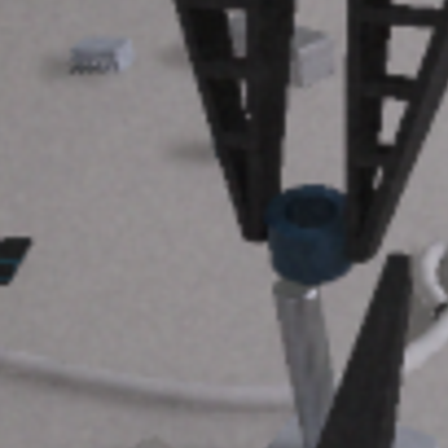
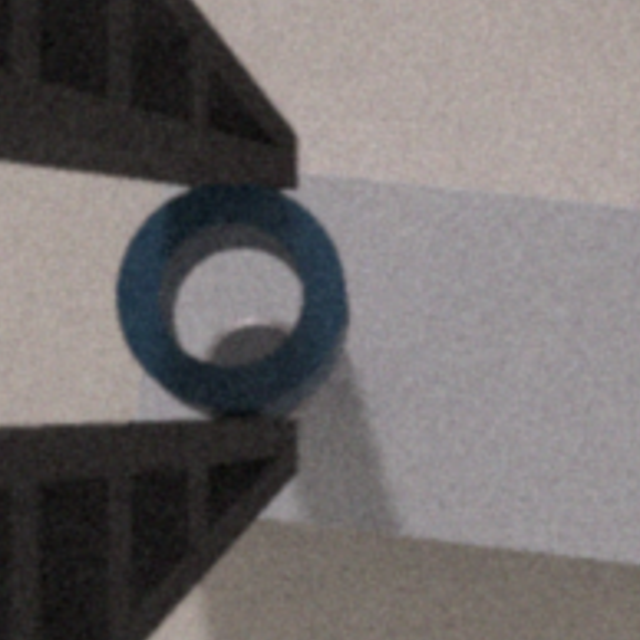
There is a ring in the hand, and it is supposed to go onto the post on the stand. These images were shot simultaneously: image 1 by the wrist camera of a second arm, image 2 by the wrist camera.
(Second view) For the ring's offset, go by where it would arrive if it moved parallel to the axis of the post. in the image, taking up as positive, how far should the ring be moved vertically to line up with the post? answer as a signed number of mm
-4.4 mm

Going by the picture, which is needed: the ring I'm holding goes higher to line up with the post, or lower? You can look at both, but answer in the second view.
lower

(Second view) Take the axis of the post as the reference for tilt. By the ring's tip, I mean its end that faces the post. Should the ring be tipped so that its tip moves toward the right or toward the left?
Its tip should move toward the right.

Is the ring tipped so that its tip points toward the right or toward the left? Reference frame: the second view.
Its tip points toward the left.

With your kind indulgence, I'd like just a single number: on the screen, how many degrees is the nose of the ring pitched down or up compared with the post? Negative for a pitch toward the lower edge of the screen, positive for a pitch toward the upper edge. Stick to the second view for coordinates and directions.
-6°

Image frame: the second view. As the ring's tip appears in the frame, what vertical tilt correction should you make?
Tip tilted up
